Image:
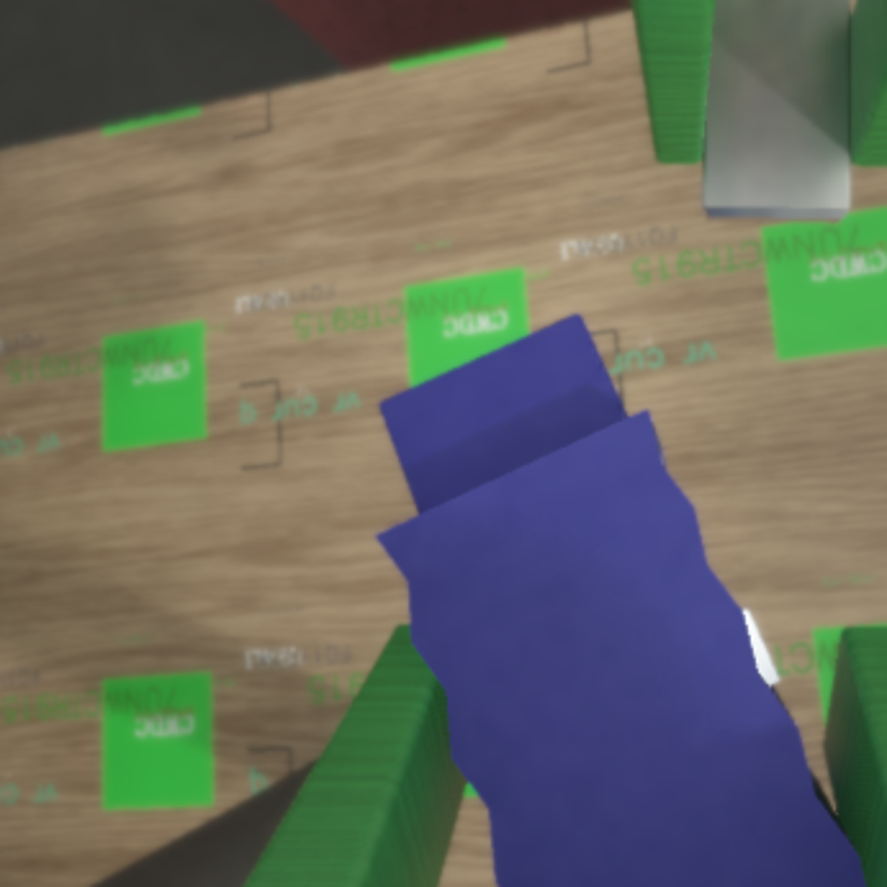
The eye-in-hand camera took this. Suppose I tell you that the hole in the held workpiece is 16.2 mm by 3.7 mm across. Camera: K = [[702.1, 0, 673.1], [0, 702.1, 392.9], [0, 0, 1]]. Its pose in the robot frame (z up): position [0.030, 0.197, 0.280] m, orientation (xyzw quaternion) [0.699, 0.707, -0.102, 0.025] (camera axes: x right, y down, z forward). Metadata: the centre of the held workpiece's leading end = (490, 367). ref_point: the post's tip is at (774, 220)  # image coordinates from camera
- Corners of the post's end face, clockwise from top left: (707, 216), (844, 218), (839, 223), (706, 222)
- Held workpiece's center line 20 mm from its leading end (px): (570, 558)
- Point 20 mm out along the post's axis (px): (774, 404)
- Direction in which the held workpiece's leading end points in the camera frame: [-0.42, -0.87, 0.24]
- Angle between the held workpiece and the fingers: 52°
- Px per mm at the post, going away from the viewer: 3.1
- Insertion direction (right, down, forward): [0.01, -1.00, 0.03]
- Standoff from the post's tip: 16.7 mm
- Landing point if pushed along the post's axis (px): (493, 197)

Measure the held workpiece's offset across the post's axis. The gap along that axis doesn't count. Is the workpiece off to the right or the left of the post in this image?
The left

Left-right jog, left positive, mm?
-29.0 mm

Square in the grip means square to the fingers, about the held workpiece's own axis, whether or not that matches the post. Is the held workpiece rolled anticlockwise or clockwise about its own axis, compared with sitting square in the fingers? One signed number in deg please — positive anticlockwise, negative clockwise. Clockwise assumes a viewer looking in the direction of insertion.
3

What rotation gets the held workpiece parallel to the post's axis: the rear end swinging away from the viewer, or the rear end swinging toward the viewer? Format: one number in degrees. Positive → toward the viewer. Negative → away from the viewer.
-15

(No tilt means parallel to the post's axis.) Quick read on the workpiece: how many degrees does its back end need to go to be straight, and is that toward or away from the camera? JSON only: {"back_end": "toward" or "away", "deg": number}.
{"back_end": "away", "deg": 15}

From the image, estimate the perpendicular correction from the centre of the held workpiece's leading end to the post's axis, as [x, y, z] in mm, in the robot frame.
[-1.0, 26.9, -12.4]

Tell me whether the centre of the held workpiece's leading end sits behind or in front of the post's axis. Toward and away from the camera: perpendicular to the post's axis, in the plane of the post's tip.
In front

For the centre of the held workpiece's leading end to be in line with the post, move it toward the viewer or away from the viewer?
Away

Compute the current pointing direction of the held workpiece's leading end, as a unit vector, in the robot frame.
[-0.89, -0.46, -0.06]

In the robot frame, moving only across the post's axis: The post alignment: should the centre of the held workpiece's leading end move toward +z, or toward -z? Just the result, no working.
-z

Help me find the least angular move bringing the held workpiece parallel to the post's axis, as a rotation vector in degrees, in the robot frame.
[-2, 8, -27]

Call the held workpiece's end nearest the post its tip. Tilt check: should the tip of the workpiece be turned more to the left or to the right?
right

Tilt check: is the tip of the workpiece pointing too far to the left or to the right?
left

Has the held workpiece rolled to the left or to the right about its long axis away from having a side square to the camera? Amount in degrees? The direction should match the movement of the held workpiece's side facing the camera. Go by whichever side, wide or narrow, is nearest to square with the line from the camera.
9° left
